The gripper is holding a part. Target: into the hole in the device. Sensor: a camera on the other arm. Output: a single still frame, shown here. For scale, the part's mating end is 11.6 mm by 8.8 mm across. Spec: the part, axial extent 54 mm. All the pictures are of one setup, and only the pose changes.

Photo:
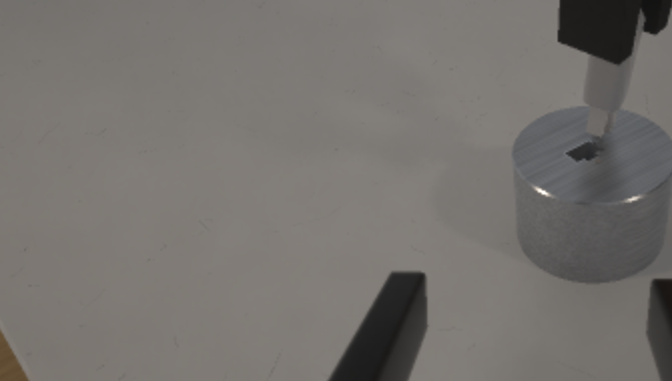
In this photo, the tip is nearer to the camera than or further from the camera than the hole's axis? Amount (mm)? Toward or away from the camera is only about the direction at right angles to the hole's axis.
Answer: further, 11.2 mm
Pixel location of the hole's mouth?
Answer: (583,151)
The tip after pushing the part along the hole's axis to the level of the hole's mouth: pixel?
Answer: (598,134)

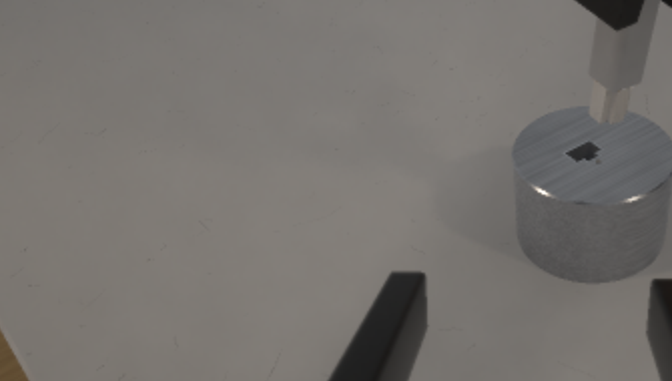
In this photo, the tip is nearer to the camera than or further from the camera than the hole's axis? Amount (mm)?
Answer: nearer, 8.2 mm
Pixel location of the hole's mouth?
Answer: (583,151)
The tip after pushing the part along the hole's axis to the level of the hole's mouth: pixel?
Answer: (604,165)

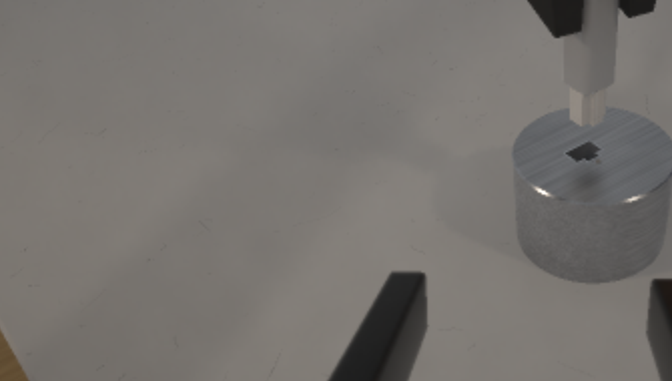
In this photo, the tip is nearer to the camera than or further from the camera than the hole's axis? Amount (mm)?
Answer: further, 1.5 mm
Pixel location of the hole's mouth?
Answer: (583,151)
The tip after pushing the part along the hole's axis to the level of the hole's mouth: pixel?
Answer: (586,149)

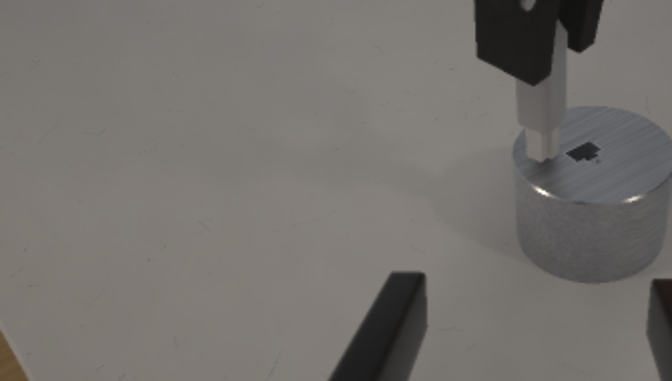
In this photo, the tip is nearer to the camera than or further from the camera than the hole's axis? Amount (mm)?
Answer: nearer, 4.5 mm
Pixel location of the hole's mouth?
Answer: (583,151)
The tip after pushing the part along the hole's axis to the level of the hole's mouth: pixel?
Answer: (543,158)

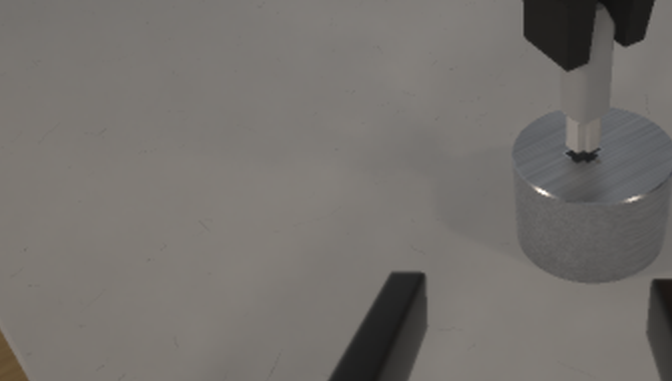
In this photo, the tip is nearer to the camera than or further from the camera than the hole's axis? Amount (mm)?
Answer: 0.0 mm
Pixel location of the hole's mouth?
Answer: (583,151)
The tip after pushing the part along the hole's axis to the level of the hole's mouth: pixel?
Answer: (583,151)
